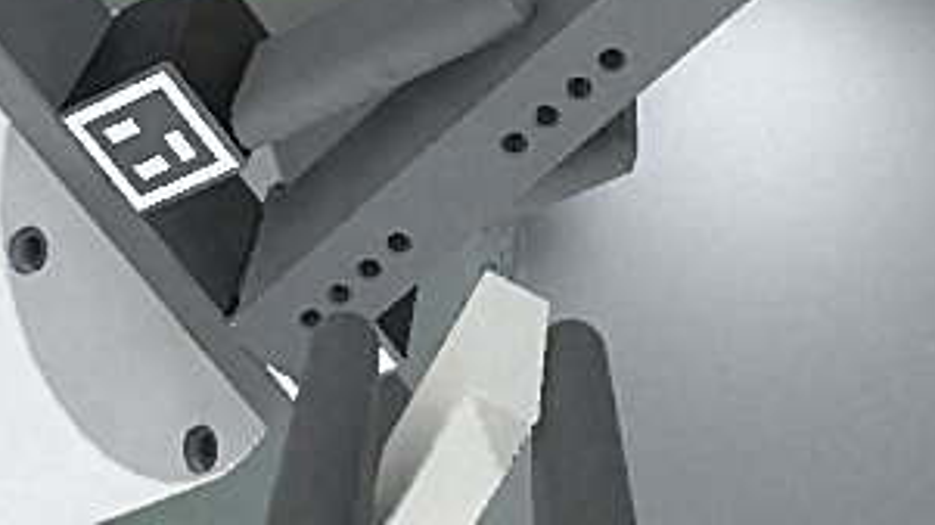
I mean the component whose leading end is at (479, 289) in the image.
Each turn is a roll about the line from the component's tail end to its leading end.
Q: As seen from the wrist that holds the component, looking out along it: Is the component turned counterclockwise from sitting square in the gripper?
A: No
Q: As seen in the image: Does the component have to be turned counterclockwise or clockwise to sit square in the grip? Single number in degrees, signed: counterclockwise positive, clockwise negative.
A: +24
